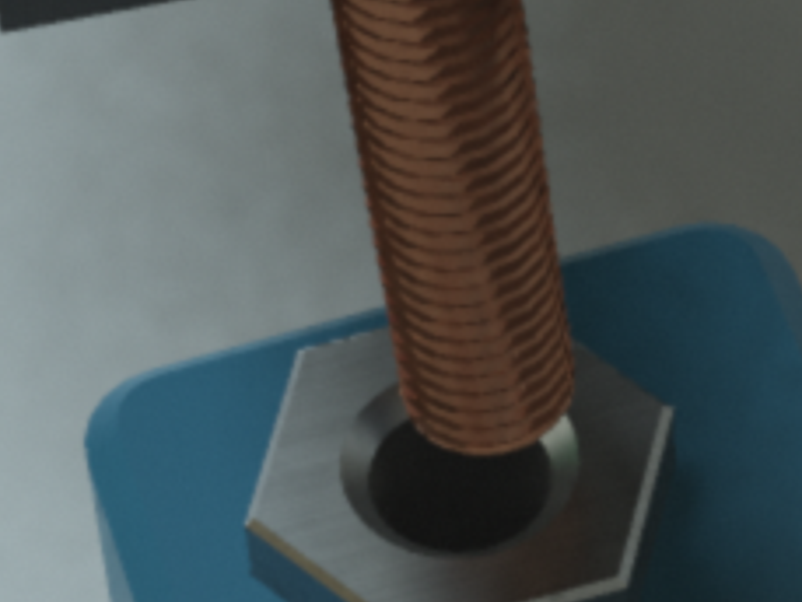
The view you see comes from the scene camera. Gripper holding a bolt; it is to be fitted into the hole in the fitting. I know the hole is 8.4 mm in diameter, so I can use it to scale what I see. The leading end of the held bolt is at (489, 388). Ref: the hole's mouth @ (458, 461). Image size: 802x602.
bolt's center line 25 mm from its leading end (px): (431, 32)
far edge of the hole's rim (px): (452, 388)
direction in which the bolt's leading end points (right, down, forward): [0.20, 0.61, 0.77]
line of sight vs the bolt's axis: 37 degrees
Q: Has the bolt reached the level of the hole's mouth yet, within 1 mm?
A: no
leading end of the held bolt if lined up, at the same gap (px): (453, 404)
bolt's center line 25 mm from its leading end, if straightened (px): (459, 30)
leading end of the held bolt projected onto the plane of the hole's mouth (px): (493, 445)
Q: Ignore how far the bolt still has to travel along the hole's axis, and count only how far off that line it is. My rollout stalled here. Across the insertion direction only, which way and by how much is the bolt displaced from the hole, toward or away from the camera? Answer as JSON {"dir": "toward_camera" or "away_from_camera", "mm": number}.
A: {"dir": "away_from_camera", "mm": 0.8}
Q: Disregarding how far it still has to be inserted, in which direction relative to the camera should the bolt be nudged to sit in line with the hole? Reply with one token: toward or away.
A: toward
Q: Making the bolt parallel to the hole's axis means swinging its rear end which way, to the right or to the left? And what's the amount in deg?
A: right, 3 degrees
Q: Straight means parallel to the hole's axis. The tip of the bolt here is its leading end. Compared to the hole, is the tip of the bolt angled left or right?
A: Right.
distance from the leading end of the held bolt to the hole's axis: 1.8 mm
